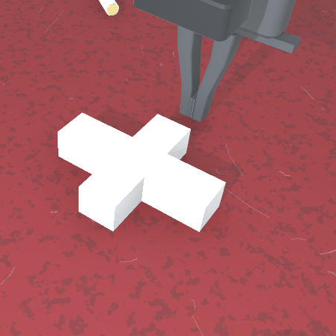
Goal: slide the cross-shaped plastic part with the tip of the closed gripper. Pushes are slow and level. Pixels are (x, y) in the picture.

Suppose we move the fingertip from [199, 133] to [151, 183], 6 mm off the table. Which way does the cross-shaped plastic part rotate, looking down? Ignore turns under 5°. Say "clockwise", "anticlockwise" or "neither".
clockwise
